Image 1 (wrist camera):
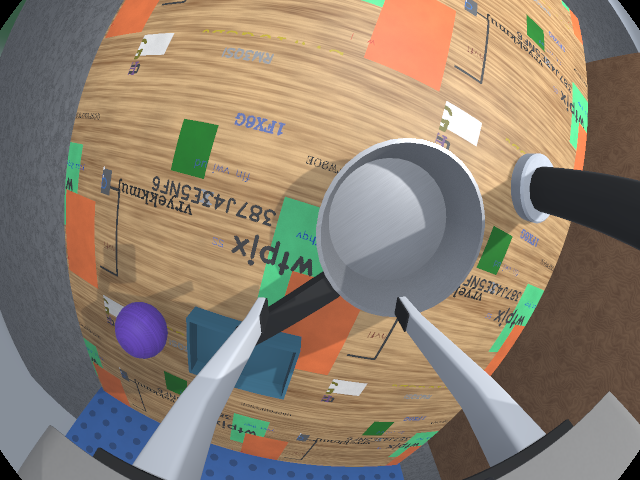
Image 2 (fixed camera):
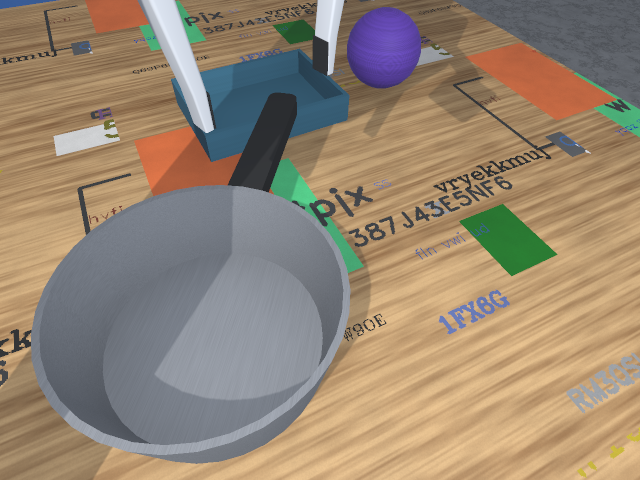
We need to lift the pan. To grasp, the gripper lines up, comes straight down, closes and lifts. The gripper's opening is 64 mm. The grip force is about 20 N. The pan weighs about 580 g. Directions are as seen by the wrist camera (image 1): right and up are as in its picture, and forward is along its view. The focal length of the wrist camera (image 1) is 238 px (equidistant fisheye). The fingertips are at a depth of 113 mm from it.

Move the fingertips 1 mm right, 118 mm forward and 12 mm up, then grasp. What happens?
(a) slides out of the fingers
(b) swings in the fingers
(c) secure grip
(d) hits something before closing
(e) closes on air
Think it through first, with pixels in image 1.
Open fingertips: (294, 261) and (359, 261)
Their height above the table: 7 mm
Way in: clear.
The fingers overlap it by 48 mm from their tips.
Width at the pads: 26 mm
Once gripped, the pads press on it about 30° from head-on.
Weight: about 580 g
Center of mass: (391, 230), 64 mm horizontally from the middle of where it's gripped
That's more twist than the pads can resist.
Answer: b
